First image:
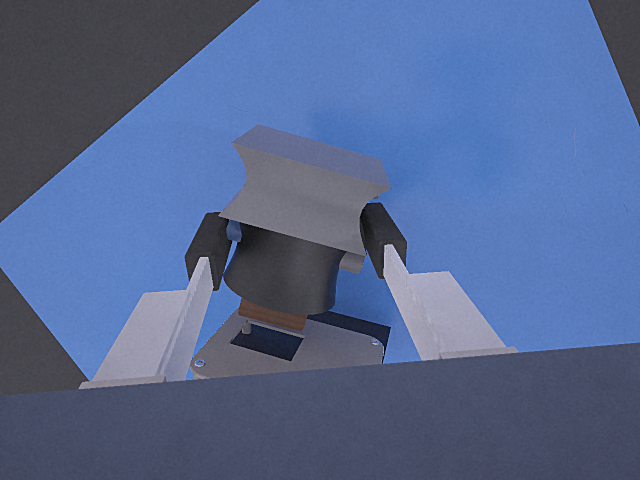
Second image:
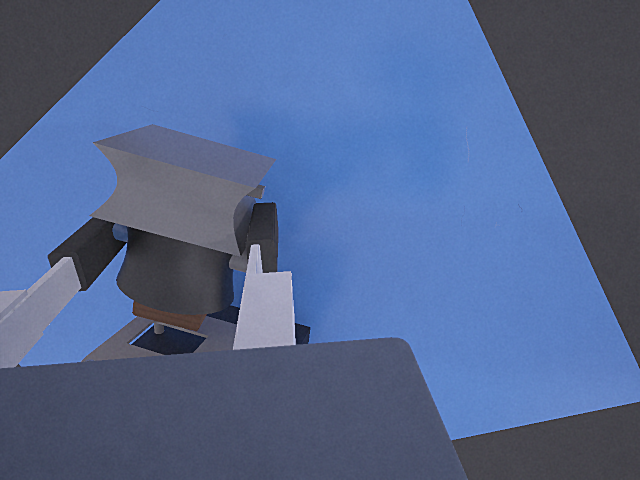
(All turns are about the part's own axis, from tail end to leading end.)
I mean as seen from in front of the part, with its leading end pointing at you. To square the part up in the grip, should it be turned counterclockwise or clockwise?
clockwise
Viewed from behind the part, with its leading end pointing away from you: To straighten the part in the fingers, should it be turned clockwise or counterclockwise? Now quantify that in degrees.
counterclockwise, 8°
